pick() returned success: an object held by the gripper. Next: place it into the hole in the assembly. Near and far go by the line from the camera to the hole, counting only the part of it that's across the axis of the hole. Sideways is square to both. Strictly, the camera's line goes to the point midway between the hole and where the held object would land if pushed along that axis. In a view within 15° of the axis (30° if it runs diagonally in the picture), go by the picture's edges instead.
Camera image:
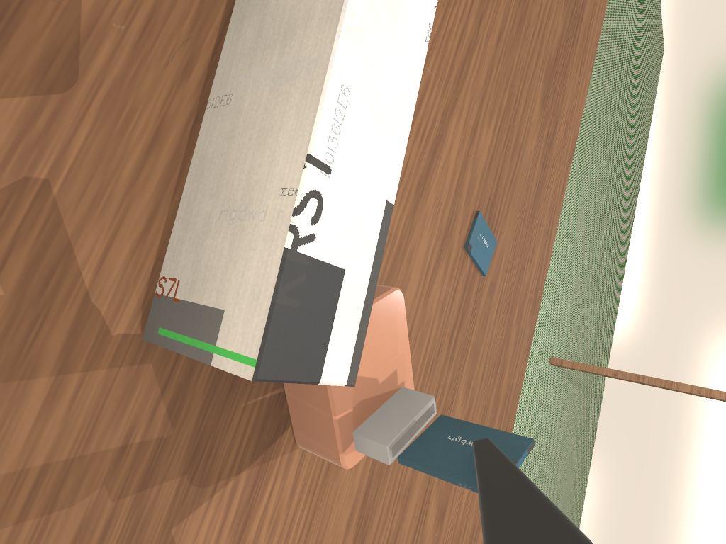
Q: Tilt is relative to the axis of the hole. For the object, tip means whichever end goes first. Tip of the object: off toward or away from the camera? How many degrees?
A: Away, 7°
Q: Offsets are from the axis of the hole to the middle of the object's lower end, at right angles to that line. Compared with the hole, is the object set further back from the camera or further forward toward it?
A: Further forward
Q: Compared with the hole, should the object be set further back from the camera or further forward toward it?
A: Further back
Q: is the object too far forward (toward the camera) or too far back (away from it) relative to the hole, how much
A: too far forward, 2 mm
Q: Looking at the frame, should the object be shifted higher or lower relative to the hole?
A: Higher
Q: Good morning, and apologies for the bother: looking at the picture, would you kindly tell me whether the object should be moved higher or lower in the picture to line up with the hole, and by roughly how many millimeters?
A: Higher, by 2 mm
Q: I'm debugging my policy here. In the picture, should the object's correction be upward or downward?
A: Upward
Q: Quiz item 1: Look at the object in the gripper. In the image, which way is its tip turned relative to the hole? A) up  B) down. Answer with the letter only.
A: B
